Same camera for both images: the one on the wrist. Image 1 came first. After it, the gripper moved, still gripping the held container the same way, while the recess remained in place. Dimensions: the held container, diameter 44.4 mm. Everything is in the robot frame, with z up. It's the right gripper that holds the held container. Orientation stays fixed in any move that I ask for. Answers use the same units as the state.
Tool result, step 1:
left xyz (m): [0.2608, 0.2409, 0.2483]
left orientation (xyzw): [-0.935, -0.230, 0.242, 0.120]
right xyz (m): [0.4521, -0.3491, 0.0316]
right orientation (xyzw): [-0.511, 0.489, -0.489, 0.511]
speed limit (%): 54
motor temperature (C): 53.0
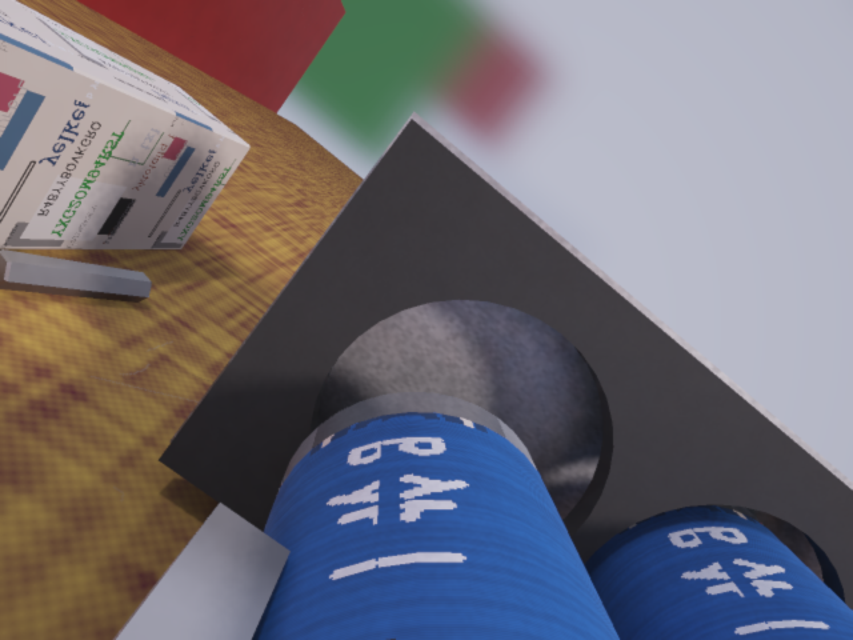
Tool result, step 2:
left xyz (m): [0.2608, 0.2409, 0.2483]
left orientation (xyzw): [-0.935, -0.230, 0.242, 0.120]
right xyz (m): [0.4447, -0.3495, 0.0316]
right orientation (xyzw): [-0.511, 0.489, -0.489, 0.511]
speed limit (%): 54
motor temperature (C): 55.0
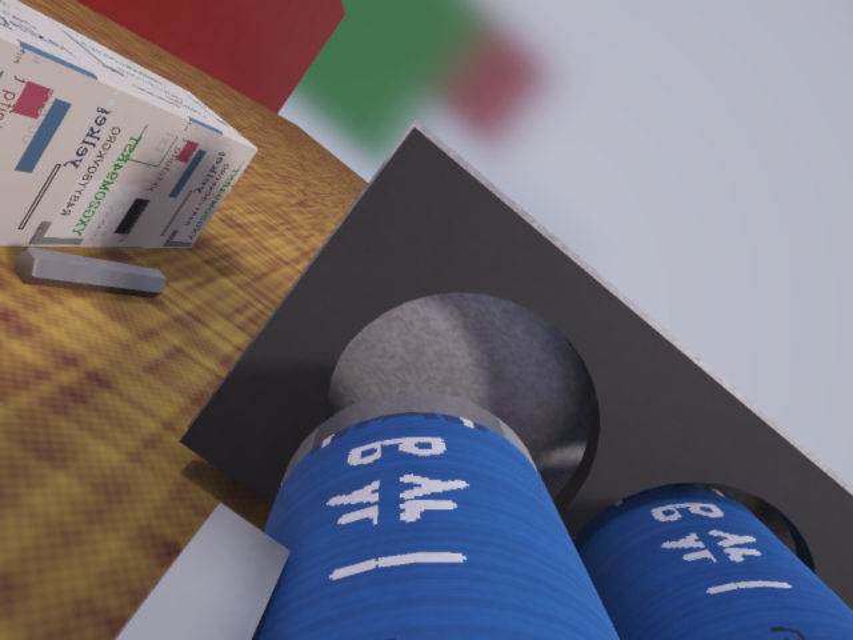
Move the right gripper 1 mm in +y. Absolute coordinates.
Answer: [0.4447, -0.3485, 0.0316]
